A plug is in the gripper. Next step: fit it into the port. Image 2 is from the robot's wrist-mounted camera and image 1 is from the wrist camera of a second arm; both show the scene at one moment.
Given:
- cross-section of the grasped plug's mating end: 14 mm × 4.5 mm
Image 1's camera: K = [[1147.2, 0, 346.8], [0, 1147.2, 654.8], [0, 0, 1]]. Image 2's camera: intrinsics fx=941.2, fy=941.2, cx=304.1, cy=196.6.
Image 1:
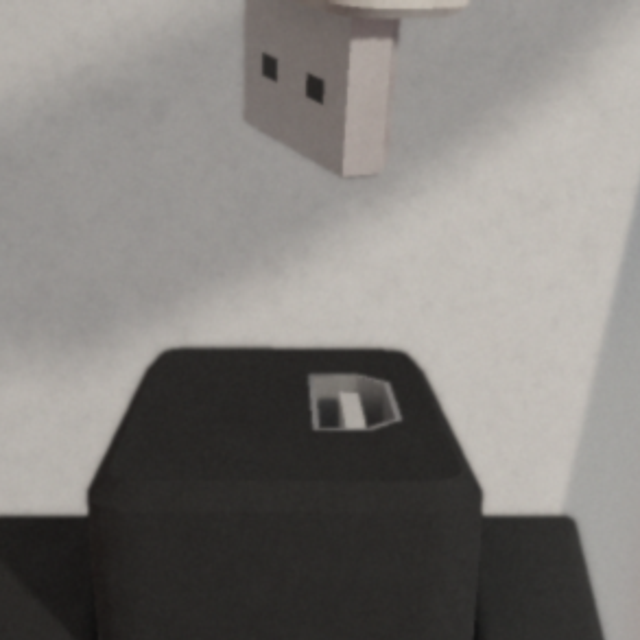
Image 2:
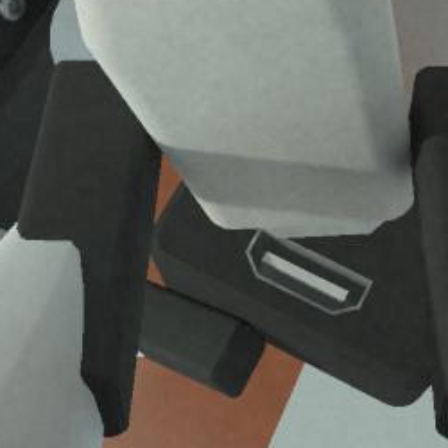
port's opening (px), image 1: [353, 400]
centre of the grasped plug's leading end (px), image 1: [320, 148]
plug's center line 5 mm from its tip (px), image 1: [324, 63]
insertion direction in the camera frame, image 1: [-0.02, 0.89, 0.45]
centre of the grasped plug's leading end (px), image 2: [323, 216]
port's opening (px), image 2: [304, 274]
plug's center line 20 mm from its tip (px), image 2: [289, 132]
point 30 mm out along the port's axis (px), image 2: [310, 187]
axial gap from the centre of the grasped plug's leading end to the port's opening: 16.3 mm
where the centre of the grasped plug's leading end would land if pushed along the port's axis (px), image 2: [318, 259]
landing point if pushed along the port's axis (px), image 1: [318, 397]

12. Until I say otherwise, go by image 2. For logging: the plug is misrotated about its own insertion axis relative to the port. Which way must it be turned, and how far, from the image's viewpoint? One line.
clockwise 27 degrees

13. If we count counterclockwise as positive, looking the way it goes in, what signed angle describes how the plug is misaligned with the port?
27°

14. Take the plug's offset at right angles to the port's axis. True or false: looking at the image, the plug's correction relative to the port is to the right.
False

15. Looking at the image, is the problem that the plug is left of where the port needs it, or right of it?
It's right of it.

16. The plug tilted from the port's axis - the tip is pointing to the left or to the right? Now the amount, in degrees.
right, 11°

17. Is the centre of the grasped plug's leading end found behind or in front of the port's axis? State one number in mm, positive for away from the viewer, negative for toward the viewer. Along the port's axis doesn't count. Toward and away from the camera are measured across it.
2.0

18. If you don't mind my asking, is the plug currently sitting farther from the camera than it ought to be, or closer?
farther

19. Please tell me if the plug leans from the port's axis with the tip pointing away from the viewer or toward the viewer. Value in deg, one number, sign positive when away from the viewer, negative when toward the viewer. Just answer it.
-2

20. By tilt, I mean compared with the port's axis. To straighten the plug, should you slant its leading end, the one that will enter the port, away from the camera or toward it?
away

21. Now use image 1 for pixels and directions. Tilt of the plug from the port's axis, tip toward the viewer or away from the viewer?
away

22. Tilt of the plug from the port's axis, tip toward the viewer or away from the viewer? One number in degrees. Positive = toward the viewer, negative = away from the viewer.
-11
